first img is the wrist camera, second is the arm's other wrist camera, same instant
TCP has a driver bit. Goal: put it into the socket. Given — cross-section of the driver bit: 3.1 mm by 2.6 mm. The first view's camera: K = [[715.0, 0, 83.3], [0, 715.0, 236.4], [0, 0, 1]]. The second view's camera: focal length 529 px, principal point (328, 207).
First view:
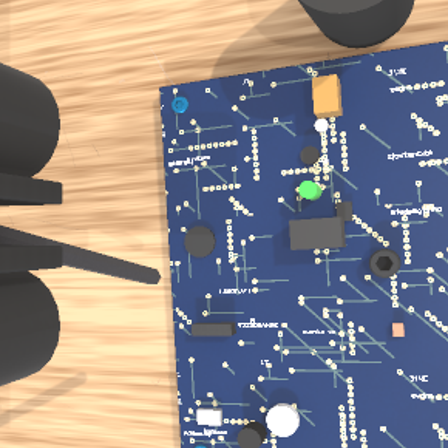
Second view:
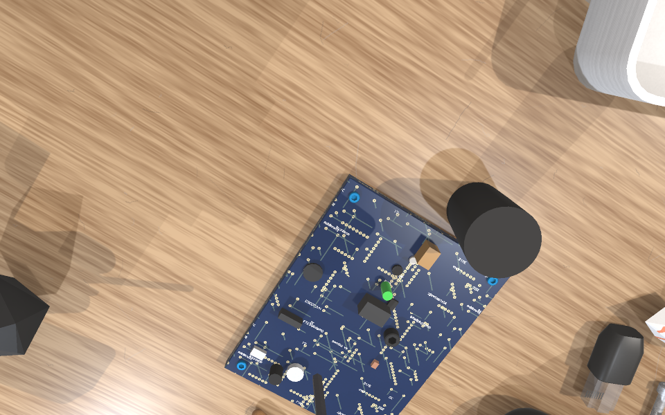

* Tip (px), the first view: (153, 277)
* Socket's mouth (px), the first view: (384, 263)
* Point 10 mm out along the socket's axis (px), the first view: (381, 265)
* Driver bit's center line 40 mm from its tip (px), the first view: (44, 249)
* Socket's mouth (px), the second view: (392, 340)
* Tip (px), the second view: (317, 377)
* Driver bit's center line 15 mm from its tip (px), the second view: (320, 406)
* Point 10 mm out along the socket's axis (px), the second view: (395, 355)
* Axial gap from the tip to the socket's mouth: 50 mm
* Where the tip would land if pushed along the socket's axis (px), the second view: (319, 297)
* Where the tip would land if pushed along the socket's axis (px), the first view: (225, 266)
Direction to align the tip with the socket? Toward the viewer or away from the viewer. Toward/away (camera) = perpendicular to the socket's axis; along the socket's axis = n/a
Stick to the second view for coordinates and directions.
Away
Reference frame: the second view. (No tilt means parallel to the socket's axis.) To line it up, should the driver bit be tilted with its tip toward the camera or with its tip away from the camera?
Tilt it 6° with its tip toward the camera.
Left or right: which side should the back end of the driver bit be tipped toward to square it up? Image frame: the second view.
Left
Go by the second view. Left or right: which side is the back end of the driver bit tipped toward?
Right
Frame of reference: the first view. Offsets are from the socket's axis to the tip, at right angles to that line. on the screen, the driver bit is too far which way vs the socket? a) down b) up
a
